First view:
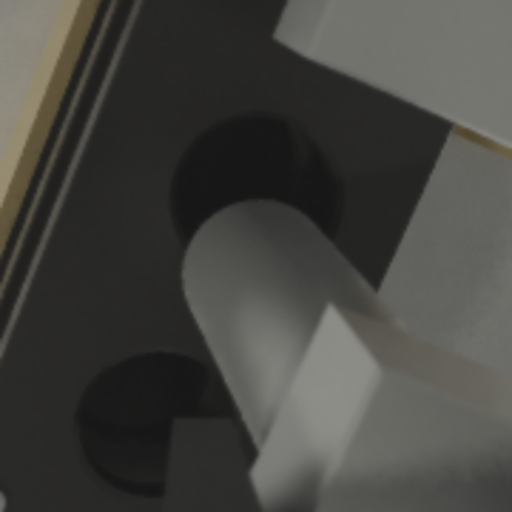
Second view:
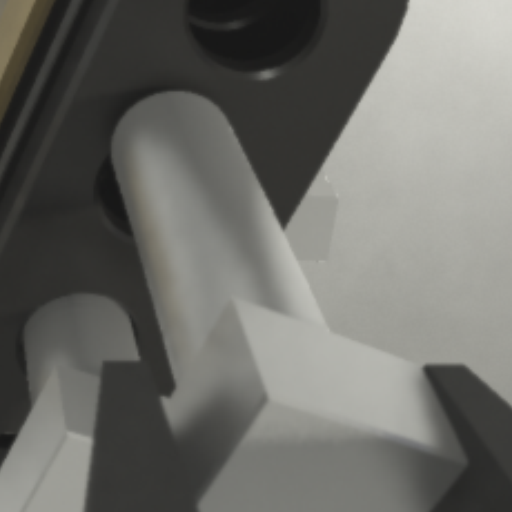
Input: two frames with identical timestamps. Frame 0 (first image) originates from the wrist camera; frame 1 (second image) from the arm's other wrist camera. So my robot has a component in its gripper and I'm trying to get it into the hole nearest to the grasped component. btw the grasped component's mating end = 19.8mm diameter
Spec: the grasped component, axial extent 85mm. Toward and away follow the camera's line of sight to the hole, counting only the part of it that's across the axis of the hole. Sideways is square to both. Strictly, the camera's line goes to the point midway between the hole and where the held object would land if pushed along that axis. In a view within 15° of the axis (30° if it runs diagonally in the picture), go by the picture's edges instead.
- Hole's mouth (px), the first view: (258, 199)
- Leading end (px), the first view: (257, 273)
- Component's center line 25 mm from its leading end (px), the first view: (297, 333)
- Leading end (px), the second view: (172, 147)
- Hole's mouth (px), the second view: (163, 189)
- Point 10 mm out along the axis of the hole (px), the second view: (173, 219)
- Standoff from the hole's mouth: 2.8 mm
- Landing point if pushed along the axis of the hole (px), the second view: (169, 139)
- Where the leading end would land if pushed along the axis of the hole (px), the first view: (253, 268)
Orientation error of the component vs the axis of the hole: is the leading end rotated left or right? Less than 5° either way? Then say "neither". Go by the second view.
neither
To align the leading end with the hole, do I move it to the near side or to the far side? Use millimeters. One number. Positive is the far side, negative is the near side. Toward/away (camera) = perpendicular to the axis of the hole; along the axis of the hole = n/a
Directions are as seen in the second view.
8.5
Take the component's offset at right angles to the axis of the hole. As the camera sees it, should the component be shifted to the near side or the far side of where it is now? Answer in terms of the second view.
the far side
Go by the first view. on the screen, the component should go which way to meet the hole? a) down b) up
b
